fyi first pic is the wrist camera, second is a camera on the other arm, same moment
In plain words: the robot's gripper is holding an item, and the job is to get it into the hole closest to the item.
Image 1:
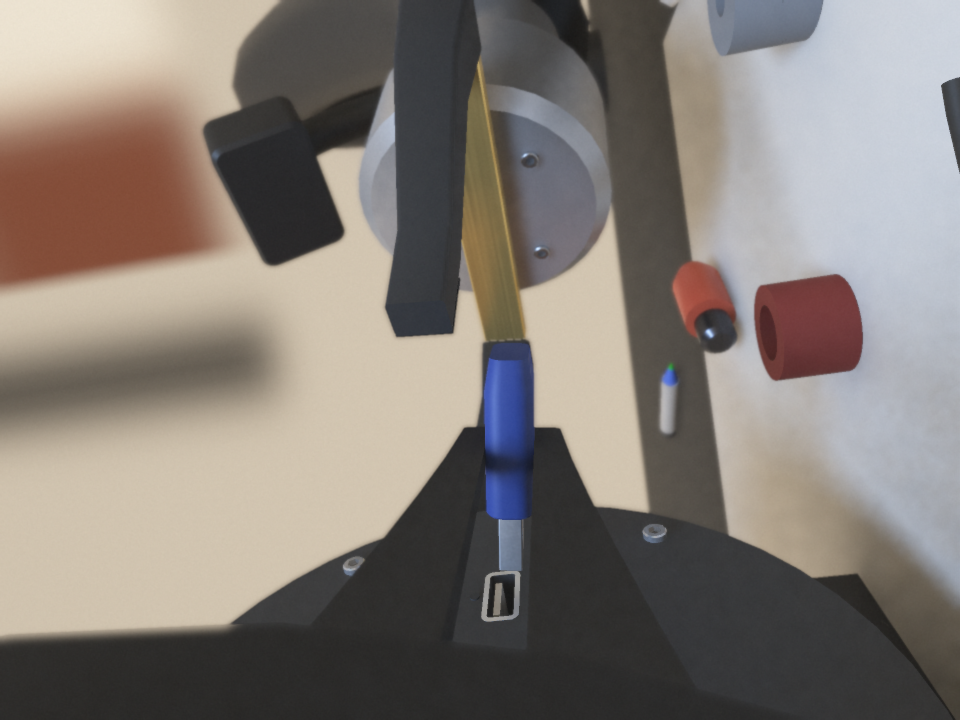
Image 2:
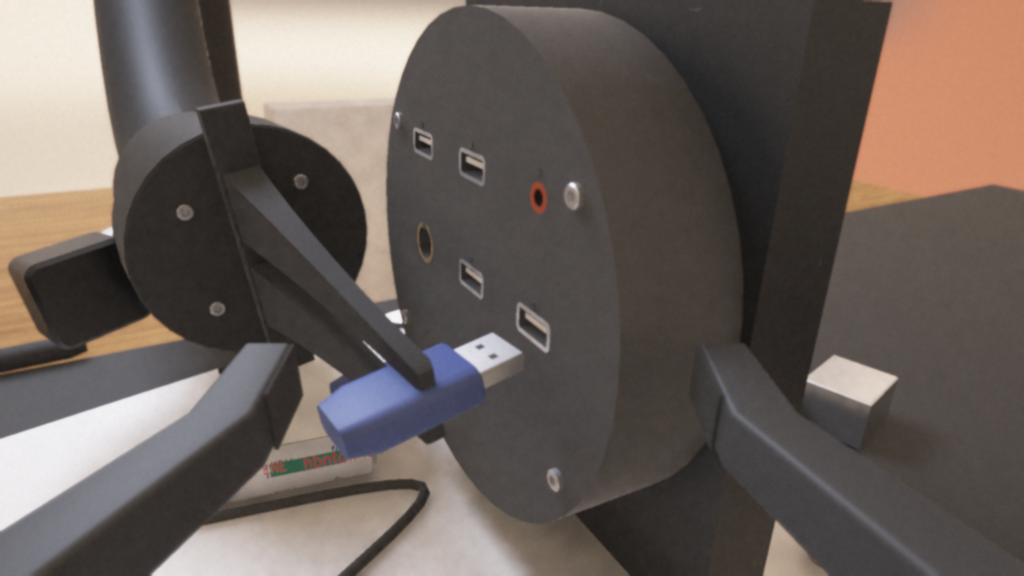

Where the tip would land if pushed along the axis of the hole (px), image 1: x=518, y=585
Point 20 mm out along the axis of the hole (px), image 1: x=484, y=509
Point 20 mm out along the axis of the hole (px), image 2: x=452, y=344
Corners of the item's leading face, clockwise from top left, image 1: x=502, y=540, x=524, y=541, x=522, y=571, x=499, y=571
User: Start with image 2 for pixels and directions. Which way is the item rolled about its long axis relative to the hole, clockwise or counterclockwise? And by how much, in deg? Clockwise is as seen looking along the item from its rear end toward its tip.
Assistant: 0°
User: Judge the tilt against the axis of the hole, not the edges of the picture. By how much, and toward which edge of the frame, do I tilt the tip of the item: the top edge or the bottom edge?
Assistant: 11° toward the bottom edge
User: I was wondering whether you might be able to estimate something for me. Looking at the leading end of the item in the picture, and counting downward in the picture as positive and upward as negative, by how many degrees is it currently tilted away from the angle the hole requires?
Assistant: -11°
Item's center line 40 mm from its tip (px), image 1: x=510, y=361
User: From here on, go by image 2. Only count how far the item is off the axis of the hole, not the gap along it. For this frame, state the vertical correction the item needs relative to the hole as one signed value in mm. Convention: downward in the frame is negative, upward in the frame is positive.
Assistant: +4 mm
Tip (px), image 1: x=512, y=555
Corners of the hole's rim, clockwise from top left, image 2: x=519, y=306, x=547, y=327, x=546, y=348, x=518, y=326
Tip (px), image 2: x=508, y=350
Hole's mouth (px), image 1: x=501, y=594
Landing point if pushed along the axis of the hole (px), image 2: x=537, y=343
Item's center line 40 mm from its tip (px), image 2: x=341, y=427
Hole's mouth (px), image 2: x=532, y=326
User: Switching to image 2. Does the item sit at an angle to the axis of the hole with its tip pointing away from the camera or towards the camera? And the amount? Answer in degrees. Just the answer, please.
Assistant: Away, 1°
